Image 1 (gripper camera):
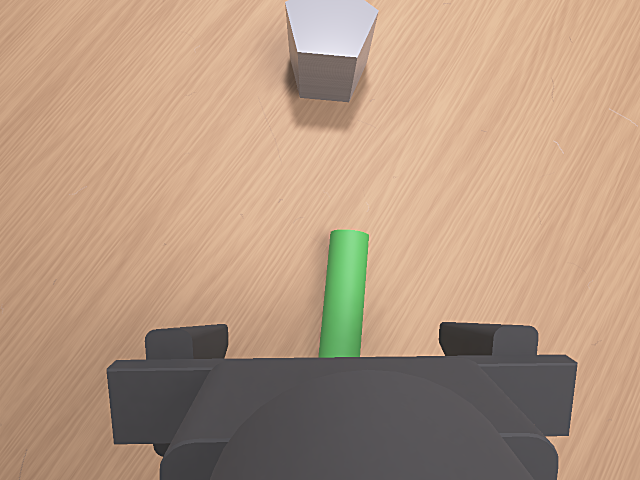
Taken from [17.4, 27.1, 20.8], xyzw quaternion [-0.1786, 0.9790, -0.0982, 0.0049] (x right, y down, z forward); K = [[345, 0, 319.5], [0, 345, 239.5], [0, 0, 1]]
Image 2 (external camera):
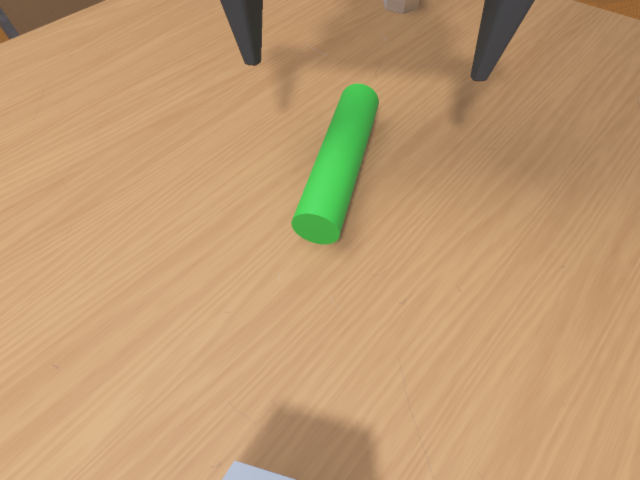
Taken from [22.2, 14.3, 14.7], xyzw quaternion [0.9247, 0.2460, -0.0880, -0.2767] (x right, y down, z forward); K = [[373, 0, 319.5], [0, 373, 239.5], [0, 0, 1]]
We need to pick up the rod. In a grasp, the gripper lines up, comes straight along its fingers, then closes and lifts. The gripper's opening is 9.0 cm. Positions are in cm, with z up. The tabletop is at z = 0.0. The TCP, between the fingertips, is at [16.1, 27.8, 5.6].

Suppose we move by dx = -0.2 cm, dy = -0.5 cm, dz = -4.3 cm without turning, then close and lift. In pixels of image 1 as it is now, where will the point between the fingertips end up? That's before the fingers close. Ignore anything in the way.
[335, 321]

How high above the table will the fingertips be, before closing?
1.3 cm

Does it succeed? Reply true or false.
true
